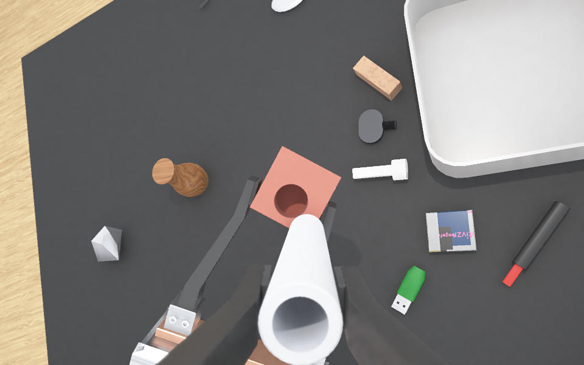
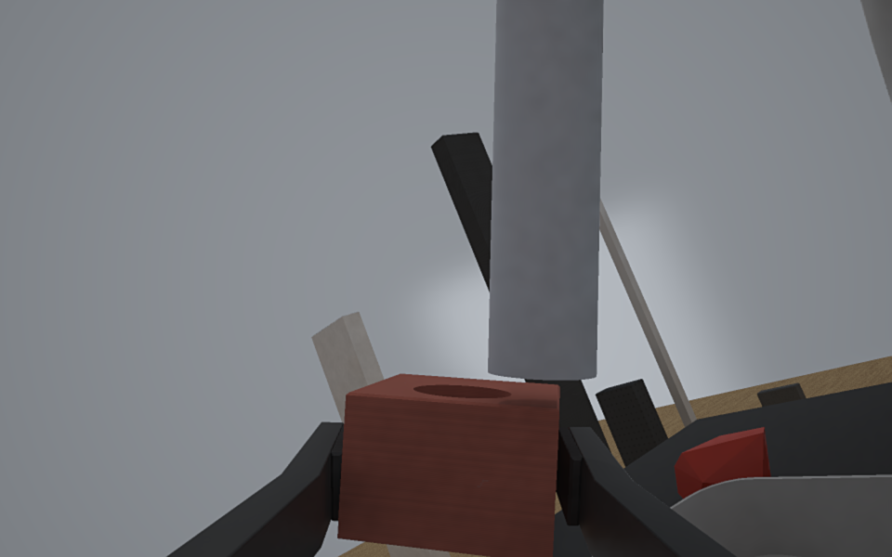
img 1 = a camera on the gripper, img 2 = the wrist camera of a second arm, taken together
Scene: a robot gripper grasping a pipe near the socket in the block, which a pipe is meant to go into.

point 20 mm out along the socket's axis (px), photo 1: [290, 204]
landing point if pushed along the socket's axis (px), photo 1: [306, 229]
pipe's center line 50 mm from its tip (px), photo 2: [547, 84]
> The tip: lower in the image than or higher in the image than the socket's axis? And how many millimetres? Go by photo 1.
lower, 16 mm
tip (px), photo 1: [306, 231]
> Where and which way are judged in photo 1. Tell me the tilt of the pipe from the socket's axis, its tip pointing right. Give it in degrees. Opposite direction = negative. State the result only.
+2
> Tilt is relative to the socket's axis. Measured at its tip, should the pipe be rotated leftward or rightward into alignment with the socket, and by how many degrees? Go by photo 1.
Leftward, 2°
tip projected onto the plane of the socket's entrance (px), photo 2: [540, 404]
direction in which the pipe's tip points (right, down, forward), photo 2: [-0.03, 1.00, -0.03]
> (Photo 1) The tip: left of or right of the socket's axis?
right
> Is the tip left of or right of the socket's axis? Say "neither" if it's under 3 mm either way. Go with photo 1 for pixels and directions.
right
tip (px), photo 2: [541, 373]
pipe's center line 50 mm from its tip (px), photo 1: [305, 248]
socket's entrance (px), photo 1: [291, 201]
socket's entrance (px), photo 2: [462, 391]
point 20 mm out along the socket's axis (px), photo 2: [467, 286]
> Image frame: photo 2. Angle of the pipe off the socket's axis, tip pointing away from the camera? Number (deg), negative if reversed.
+1
